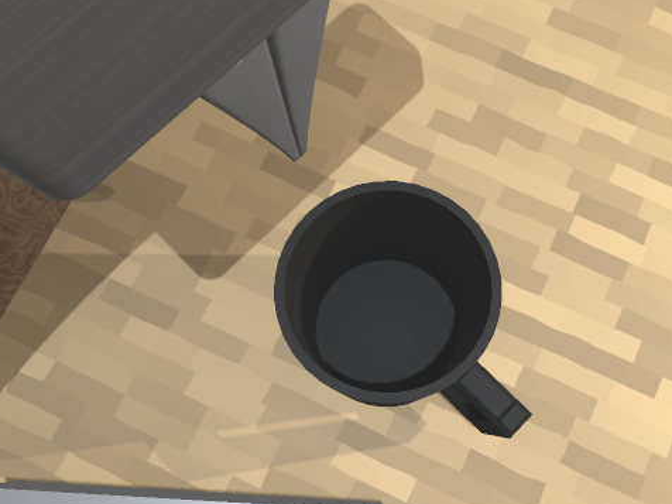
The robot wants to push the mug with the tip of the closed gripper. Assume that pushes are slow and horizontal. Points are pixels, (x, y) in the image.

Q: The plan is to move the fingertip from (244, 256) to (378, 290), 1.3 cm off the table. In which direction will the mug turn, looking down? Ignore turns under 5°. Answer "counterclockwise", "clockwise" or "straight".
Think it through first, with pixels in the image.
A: In the image, it goes mostly right.
The center of mass is at (396, 325). Projected to the push's height, it's at (395, 334).
The push's line passes above the center of mass.
Pushing right, above the center of mass, turns it clockwise.
Answer: clockwise
